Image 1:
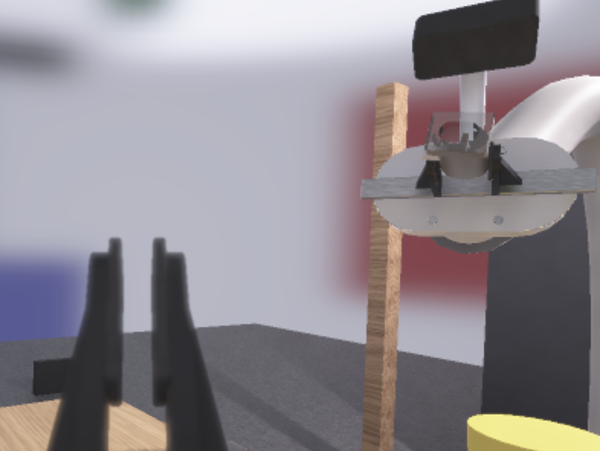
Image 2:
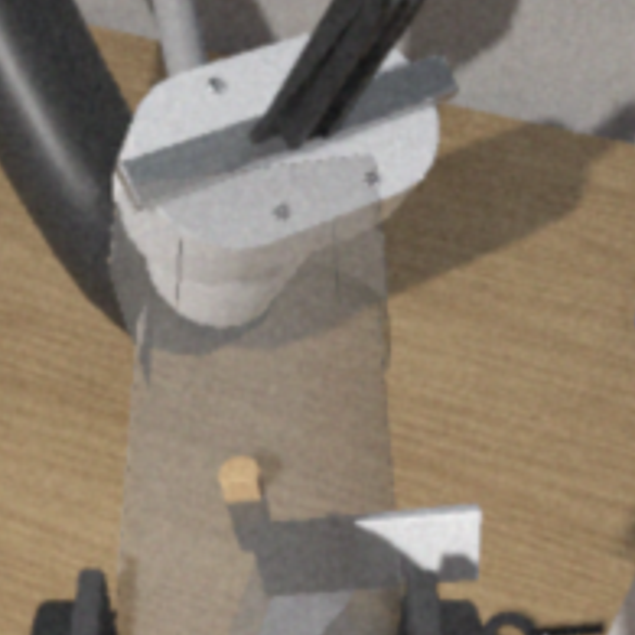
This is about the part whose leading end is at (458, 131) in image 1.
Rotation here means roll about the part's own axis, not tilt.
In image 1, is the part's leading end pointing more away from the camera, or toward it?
Toward

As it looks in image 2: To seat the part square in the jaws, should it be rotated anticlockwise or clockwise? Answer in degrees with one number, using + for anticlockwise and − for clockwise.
-8.5

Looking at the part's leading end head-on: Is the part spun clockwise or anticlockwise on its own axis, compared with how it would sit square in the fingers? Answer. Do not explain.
Clockwise

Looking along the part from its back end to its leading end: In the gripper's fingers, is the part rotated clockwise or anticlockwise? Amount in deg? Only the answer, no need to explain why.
Anticlockwise, 8.5°
